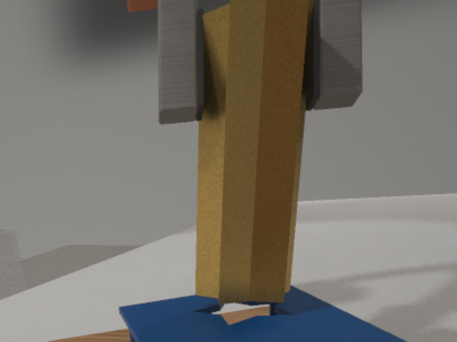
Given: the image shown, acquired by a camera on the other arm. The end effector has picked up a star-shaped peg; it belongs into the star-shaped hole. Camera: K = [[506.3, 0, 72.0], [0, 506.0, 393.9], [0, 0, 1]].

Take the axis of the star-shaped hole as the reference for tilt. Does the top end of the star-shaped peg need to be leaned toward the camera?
Yes
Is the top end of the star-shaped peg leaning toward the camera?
No
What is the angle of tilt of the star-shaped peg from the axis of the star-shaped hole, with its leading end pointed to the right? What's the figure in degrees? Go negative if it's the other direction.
-3
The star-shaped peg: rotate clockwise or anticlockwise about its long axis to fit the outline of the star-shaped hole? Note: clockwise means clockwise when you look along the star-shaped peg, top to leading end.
anticlockwise
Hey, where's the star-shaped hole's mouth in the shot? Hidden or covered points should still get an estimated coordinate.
[244, 307]
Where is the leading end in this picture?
[244, 295]
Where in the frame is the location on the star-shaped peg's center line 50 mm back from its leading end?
[251, 157]
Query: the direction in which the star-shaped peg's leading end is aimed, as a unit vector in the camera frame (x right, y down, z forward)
[0.07, 0.93, 0.36]
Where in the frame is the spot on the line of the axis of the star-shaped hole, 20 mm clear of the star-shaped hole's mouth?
[244, 257]
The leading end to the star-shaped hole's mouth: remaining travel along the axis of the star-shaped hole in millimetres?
5 mm
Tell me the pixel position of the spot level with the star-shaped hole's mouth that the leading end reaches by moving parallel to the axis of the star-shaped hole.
[244, 307]
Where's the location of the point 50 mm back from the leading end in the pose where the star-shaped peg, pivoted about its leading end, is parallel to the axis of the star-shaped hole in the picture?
[244, 158]
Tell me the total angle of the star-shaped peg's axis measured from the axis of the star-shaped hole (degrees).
6 degrees
